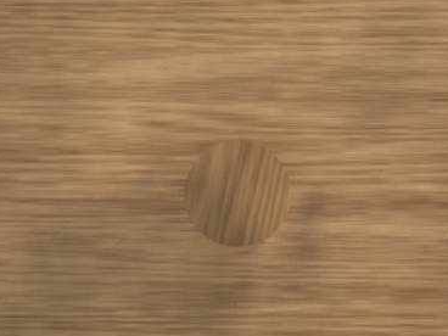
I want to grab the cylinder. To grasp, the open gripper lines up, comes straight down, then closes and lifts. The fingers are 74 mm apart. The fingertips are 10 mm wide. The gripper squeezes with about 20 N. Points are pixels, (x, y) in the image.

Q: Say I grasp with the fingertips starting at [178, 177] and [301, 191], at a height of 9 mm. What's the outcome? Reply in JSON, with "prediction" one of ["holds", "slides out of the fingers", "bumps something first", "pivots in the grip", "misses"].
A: {"prediction": "holds"}
